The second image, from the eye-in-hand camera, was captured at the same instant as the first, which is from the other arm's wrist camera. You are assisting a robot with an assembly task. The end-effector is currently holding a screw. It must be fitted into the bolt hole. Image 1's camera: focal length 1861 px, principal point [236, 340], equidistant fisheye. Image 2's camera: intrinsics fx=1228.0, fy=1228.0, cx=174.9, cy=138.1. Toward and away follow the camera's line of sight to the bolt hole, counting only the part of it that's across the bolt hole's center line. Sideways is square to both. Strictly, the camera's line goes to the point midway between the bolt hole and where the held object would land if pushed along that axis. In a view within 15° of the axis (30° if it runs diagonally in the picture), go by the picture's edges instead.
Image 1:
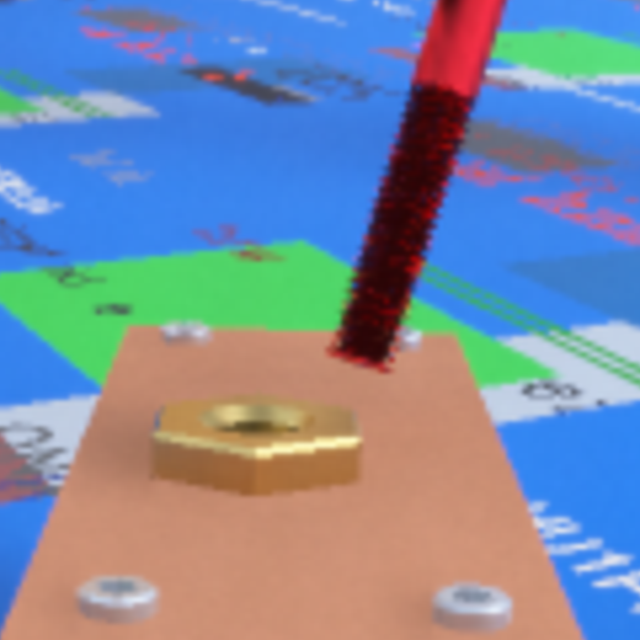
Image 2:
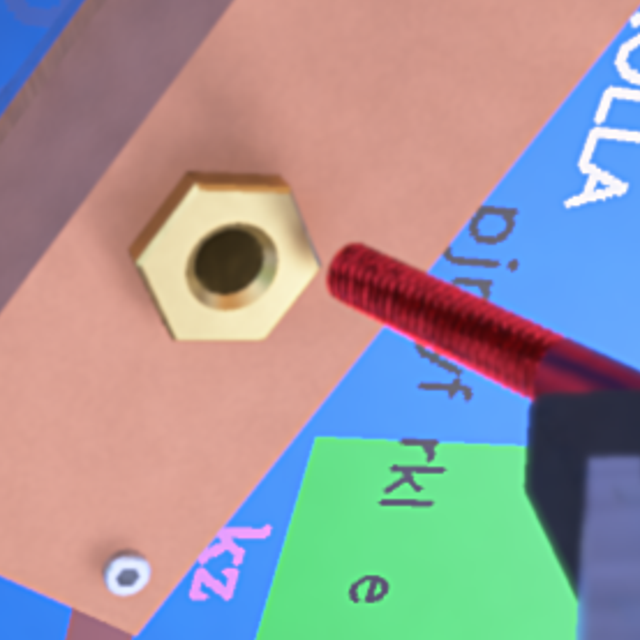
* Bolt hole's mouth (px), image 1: [257, 419]
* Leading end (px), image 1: [358, 364]
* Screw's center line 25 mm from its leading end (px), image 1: [464, 23]
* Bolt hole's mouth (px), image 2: [232, 267]
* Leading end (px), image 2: [347, 270]
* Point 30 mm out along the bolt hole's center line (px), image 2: [388, 497]
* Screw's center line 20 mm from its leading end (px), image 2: [560, 374]
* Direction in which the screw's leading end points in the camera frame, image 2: [-0.60, -0.26, 0.76]
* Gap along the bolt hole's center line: 3 mm
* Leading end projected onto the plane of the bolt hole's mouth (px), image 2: [334, 255]
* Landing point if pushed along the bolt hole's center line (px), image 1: [356, 402]

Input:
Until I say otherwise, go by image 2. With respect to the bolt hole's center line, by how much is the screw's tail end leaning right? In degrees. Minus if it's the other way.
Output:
19

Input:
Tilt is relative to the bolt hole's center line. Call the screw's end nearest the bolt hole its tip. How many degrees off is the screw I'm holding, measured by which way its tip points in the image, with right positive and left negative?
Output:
-19°

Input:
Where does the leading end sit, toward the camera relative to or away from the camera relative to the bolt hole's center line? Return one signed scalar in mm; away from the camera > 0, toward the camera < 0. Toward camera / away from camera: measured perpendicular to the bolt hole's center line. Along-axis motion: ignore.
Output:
5

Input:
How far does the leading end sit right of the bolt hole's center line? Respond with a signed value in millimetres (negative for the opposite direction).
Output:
7

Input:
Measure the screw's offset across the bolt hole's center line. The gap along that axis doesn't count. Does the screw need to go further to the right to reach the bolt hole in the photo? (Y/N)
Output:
N
